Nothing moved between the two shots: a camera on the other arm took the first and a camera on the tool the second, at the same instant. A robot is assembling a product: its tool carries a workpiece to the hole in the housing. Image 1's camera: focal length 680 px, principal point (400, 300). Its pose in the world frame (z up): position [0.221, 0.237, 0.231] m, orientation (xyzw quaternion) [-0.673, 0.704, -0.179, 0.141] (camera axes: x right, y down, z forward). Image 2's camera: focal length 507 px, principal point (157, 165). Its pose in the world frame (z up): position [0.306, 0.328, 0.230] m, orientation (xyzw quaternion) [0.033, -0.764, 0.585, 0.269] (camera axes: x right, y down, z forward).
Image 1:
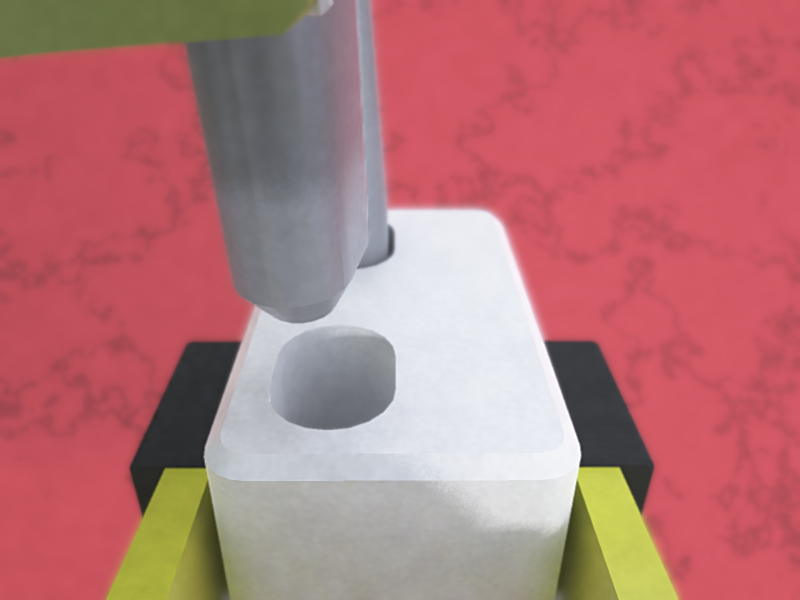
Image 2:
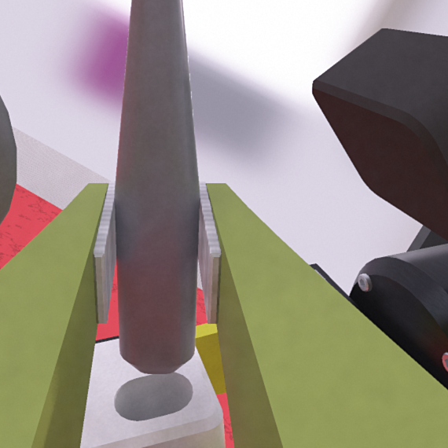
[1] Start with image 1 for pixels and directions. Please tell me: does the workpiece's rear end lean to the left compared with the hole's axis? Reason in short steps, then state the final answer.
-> Leading end at (308, 292)
20 mm back along its center line: (281, 76)
If it were straight, that would be at (292, 69)
The difference has a component of 10.8 px to the left
At about 13.08 px/mm, that's 10.8 / 13.08 = 0.8 mm
Its rear end leans asin(0.8 / 20) = 2° that way, so its leading end points to the right
=> yes
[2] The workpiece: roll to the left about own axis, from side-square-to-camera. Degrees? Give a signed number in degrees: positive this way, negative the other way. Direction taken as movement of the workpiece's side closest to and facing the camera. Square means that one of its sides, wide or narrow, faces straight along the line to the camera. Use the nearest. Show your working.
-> Across its leading end, its midline runs from (275, 289) to (340, 295)
Square to the camera, that would run from (273, 296) to (341, 288)
So it's rolled about 22° to the left
=> 22
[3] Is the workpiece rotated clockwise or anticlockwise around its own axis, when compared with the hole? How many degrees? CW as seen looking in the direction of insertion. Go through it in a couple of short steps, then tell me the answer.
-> Across its leading end, its midline runs from (275, 289) to (340, 295)
Matched to the hole, that would run from (274, 293) to (342, 291)
So it's rolled about 12° clockwise
=> clockwise, 12°
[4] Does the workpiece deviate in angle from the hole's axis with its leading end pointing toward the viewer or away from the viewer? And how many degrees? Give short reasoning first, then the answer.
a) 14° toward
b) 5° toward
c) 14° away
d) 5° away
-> Leading end at (308, 292)
20 mm back along its center line: (281, 76)
If it were straight, that would be at (292, 69)
The difference has a component of 5.1 px toward the viewer
At about 2.68 px/mm, that's 5.1 / 2.68 = 1.9 mm
Its rear end leans asin(1.9 / 20) = 5° that way, so its leading end points away from the viewer
=> d
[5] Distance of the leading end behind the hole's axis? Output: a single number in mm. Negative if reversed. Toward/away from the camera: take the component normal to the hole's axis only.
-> -1.3
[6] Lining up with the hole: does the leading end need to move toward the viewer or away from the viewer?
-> away
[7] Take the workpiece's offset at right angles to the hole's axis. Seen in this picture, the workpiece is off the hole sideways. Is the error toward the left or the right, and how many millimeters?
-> Toward the left, 2.1 mm
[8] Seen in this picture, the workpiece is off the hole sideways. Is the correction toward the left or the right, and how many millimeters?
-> Toward the right, 2.1 mm
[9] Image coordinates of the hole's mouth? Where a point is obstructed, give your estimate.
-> (334, 371)
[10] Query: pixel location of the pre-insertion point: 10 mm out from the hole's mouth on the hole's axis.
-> (330, 286)
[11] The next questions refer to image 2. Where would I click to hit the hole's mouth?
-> (153, 394)
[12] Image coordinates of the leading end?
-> (157, 363)
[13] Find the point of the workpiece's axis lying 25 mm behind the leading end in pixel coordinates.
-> (157, 262)
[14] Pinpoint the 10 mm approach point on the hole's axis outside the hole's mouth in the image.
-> (148, 359)
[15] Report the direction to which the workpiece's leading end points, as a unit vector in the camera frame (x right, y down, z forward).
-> [0.00, 0.93, 0.36]
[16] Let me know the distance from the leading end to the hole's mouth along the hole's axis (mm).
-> 10.2 mm
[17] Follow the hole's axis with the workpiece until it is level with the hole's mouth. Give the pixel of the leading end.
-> (161, 399)
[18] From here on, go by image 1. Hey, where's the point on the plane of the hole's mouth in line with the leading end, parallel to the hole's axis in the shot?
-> (314, 380)
